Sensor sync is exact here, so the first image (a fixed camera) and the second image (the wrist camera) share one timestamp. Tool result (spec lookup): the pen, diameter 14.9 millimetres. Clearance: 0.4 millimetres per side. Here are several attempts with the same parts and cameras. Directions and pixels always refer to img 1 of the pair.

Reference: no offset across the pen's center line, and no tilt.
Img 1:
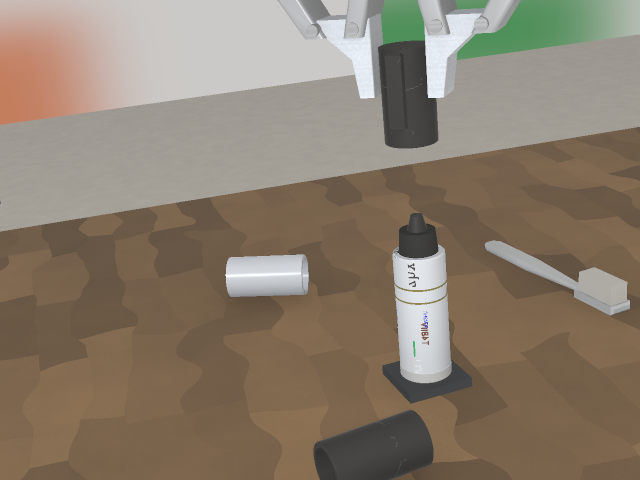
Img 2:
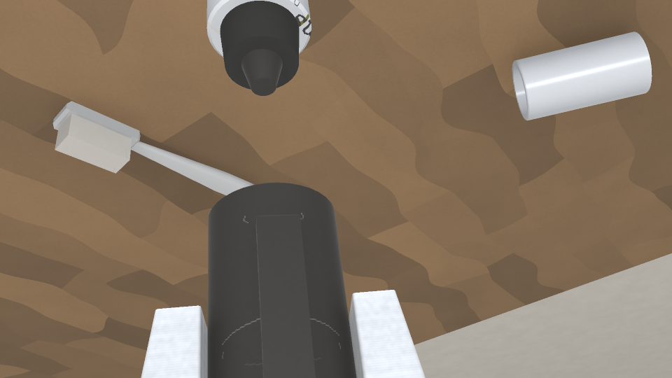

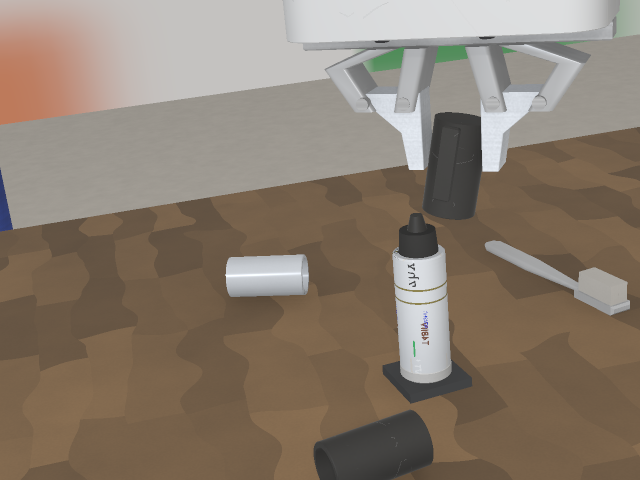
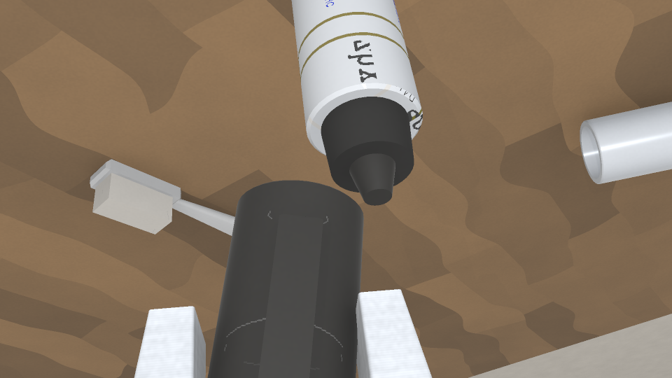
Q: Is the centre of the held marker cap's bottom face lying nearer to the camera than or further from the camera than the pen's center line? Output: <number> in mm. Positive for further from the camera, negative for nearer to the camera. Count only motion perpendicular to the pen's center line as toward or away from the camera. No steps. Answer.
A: -3.3

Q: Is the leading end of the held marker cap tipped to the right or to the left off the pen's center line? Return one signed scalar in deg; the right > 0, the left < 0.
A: -10.7

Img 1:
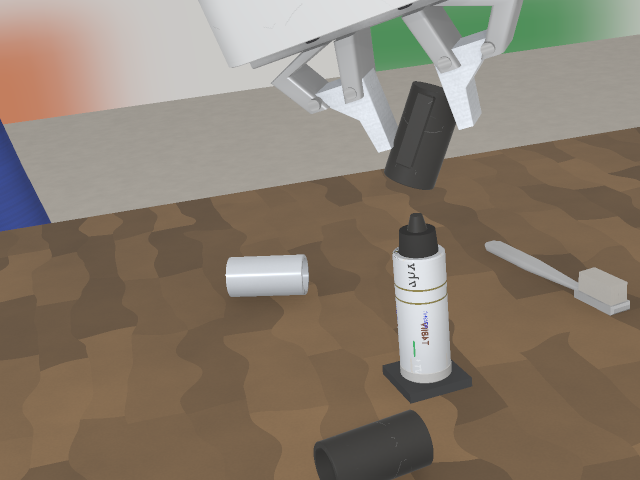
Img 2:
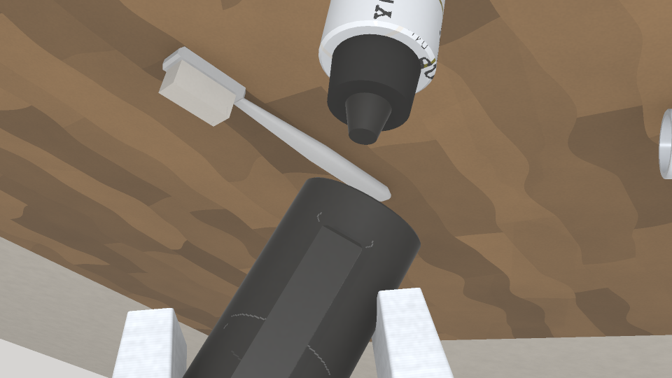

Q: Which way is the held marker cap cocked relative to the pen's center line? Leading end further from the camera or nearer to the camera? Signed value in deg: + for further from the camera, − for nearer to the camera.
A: -1.9

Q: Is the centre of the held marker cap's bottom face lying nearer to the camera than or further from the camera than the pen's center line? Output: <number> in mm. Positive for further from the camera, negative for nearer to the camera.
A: 0.6

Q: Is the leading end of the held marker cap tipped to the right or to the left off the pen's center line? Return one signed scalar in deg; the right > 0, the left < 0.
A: -21.4

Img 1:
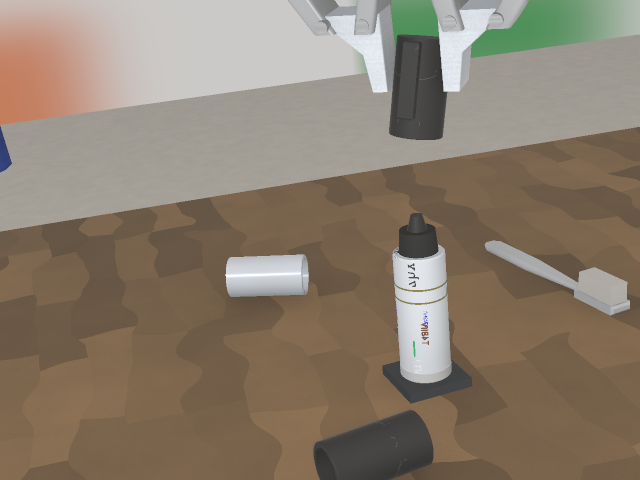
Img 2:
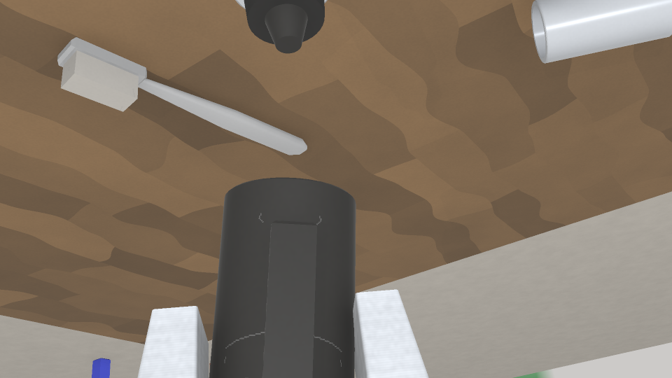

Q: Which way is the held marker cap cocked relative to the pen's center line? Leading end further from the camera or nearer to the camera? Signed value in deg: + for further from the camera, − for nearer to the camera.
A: -4.9

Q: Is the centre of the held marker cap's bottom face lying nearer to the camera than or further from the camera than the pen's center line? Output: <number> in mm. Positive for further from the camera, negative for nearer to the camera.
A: -1.2

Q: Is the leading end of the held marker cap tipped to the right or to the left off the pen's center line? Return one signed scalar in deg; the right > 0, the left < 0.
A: -8.7

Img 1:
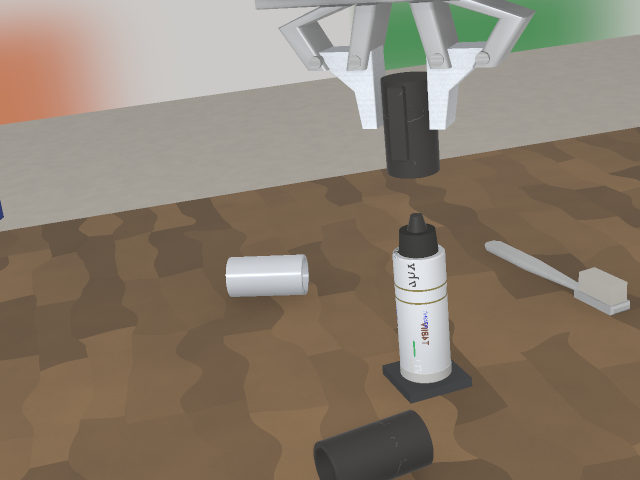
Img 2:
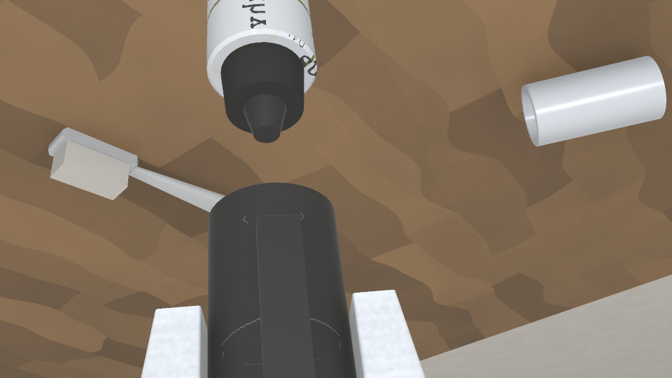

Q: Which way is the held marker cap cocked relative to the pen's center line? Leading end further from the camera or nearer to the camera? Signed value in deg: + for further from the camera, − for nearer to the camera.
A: 0.0

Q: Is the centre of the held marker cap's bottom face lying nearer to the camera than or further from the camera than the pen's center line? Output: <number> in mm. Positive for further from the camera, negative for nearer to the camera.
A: 0.0

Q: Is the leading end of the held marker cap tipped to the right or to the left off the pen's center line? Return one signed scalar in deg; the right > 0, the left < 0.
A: 0.0

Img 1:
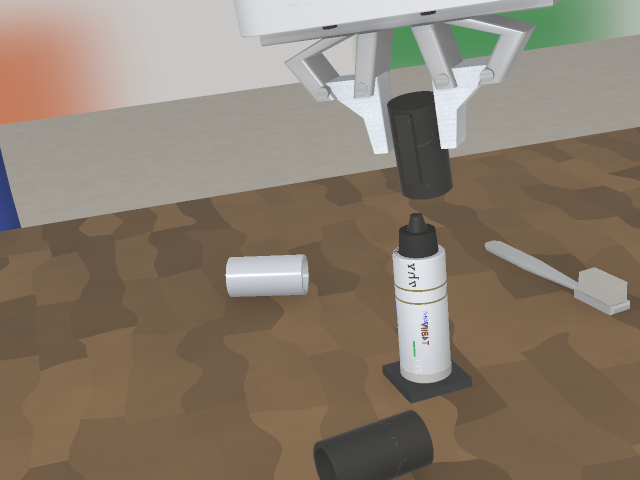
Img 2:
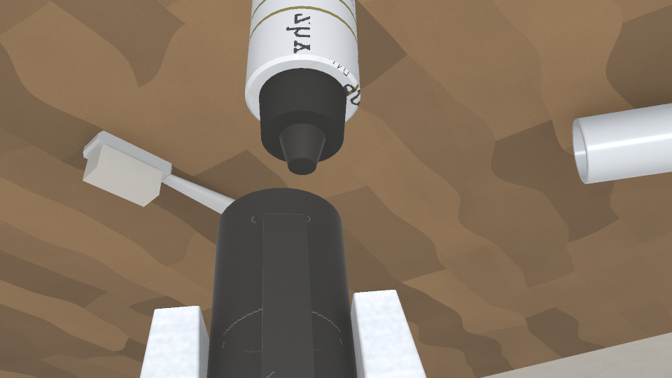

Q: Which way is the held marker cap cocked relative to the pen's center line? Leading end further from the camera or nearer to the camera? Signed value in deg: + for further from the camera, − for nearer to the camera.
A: 6.4

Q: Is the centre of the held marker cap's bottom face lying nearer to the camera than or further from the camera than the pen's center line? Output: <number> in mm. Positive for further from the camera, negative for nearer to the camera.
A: 3.2

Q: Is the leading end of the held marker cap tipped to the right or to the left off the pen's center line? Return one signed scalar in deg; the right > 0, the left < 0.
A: 4.7
